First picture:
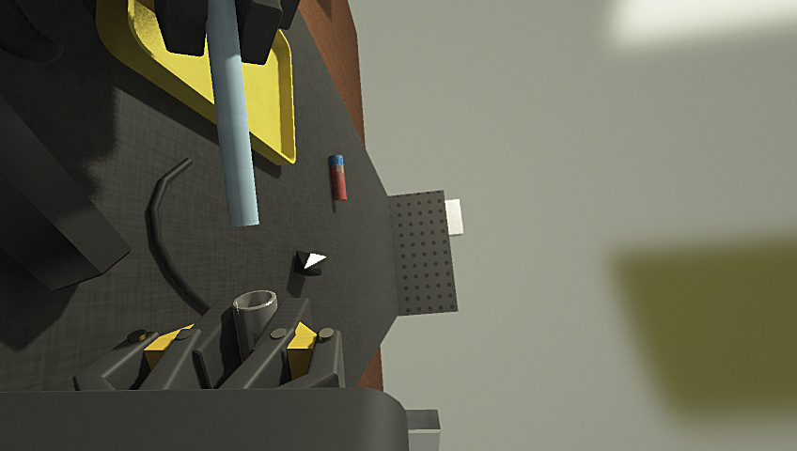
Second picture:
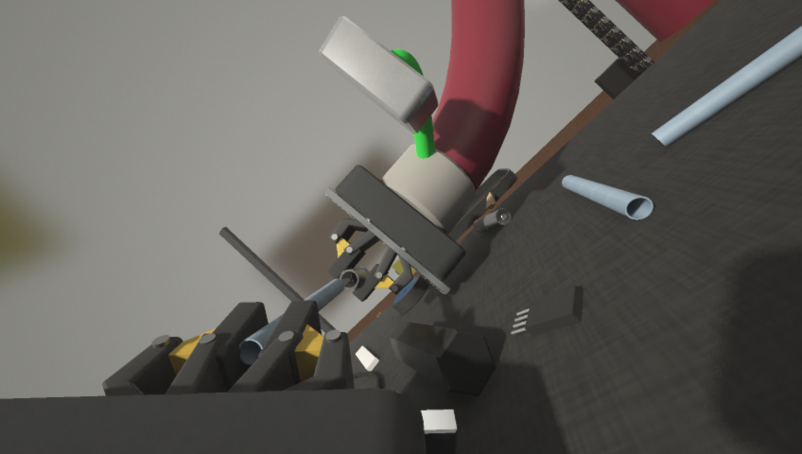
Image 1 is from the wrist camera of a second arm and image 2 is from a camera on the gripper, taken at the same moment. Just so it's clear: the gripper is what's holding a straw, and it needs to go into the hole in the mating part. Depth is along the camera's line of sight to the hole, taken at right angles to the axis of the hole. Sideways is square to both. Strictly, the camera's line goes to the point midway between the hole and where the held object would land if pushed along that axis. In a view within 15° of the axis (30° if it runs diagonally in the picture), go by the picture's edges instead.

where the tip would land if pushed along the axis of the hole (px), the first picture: (254, 297)
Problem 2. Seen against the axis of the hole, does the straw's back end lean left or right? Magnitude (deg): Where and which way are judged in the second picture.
left, 3°
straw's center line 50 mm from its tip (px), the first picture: (227, 74)
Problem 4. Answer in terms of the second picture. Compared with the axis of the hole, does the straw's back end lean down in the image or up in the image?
down
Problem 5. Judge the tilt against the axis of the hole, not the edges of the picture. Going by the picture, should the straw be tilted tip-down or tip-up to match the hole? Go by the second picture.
tip-down
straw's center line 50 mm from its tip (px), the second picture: (301, 313)
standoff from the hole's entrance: 28 mm
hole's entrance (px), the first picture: (254, 299)
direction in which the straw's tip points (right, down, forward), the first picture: [0.06, 0.99, 0.11]
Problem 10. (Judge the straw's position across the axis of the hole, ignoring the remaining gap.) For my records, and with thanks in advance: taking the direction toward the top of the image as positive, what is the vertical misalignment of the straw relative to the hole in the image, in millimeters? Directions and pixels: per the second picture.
-1 mm
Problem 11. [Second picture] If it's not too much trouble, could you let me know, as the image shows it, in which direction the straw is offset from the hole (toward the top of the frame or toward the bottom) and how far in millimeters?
Toward the bottom of the frame, 1 mm
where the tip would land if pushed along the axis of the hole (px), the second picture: (348, 281)
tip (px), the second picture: (337, 285)
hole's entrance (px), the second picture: (349, 279)
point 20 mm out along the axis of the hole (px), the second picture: (341, 282)
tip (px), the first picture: (244, 225)
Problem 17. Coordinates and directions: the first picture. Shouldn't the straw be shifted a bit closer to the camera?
Yes
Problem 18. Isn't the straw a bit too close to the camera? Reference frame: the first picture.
No
